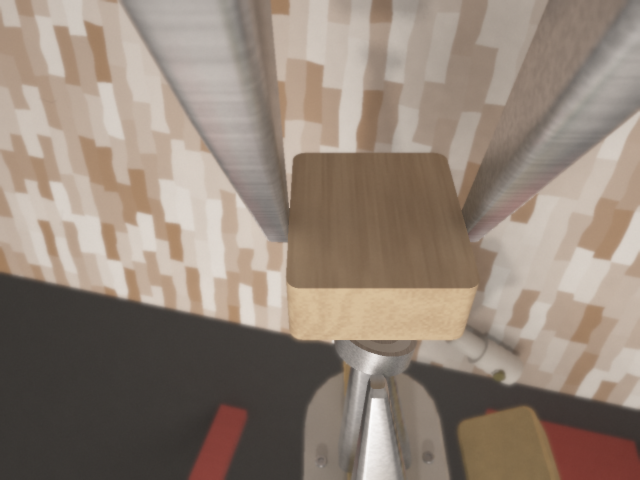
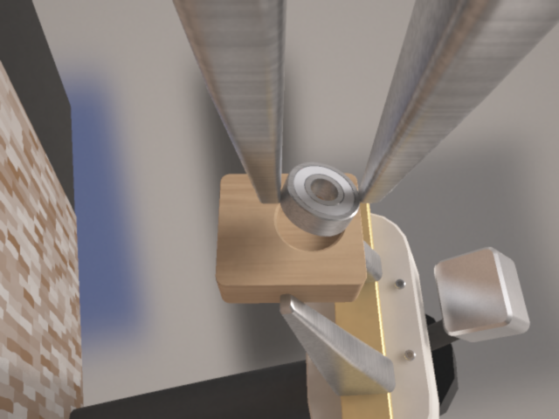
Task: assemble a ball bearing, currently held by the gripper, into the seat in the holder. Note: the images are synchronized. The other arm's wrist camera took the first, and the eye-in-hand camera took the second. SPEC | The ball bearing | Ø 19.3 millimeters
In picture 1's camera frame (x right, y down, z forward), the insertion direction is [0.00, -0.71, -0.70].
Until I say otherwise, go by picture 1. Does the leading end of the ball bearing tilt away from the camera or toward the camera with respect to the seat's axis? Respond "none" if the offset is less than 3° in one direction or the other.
away
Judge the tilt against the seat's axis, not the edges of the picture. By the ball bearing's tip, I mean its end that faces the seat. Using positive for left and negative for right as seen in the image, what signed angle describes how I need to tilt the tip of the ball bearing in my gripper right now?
9°
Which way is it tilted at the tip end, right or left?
right
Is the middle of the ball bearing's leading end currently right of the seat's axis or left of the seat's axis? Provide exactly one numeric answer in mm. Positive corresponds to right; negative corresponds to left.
4.6
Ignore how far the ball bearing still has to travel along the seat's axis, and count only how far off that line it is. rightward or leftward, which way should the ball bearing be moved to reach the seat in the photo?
leftward
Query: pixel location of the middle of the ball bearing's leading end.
[378, 329]
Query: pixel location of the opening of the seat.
[363, 284]
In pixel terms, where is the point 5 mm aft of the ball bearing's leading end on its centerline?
[373, 346]
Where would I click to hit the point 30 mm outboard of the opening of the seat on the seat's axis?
[356, 359]
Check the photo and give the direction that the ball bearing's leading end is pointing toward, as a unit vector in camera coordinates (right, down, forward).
[0.21, -0.87, -0.45]
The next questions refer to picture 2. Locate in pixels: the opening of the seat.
[310, 219]
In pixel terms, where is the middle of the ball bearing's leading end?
[315, 205]
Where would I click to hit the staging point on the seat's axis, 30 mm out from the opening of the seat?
[318, 161]
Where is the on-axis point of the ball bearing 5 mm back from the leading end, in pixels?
[322, 192]
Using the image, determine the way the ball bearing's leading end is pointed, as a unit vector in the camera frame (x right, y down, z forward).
[-0.29, 0.63, 0.72]
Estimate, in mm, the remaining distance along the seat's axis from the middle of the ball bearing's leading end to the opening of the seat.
16.8 mm
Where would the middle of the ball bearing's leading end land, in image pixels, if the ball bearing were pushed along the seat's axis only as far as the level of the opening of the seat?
[311, 233]
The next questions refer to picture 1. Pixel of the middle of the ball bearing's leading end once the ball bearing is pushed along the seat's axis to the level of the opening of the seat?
[384, 284]
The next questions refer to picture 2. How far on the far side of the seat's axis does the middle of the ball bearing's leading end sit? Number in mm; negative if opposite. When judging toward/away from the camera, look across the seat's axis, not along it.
-4.5
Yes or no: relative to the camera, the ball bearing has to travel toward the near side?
No
